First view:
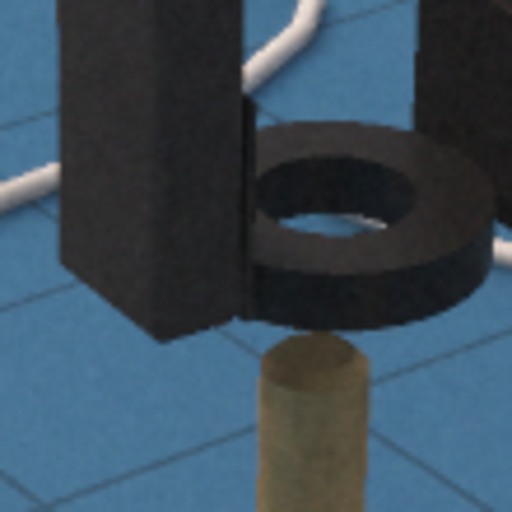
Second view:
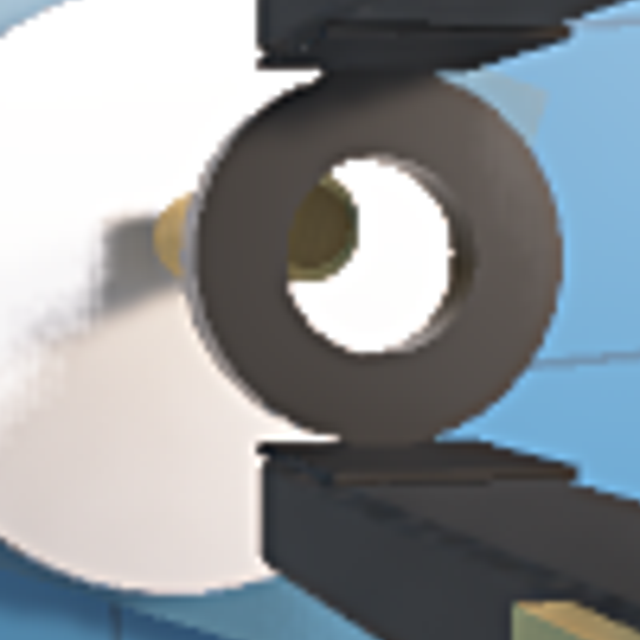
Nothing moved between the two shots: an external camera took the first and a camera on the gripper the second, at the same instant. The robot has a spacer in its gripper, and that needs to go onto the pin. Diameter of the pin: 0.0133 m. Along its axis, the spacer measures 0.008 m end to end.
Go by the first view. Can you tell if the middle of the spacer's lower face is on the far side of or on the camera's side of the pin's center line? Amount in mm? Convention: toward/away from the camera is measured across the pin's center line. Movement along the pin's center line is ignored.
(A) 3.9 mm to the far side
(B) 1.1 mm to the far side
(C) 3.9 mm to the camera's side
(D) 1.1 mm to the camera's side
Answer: A
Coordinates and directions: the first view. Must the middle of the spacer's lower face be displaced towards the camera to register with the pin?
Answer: yes
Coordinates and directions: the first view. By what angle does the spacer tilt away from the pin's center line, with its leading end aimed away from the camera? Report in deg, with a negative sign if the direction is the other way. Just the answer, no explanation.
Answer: 0
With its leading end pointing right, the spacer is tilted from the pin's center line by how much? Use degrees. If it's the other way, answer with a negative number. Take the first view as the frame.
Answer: 0
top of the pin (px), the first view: (315, 351)
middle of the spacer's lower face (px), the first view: (332, 253)
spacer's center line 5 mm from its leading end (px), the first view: (333, 215)
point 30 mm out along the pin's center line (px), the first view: (323, 124)
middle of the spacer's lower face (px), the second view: (359, 256)
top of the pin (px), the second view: (308, 225)
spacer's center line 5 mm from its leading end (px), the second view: (373, 255)
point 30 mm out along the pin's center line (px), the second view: (393, 216)
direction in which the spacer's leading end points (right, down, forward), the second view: [-0.15, 0.02, 0.99]
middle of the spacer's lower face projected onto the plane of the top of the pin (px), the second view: (329, 257)
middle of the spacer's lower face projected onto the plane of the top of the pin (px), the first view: (329, 335)
